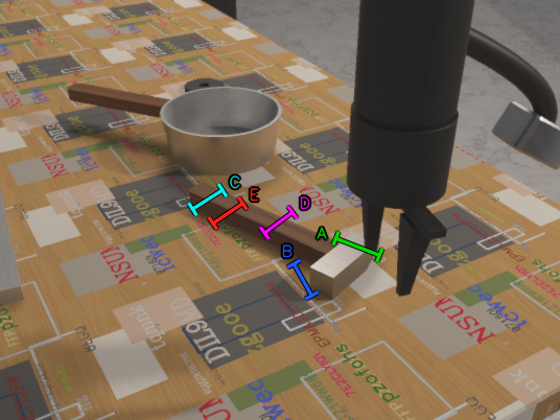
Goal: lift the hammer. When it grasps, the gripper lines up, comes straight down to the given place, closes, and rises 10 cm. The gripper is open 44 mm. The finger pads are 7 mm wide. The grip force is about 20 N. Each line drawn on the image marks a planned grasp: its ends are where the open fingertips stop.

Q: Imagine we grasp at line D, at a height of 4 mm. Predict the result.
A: A finger hits the hammer on the way in.
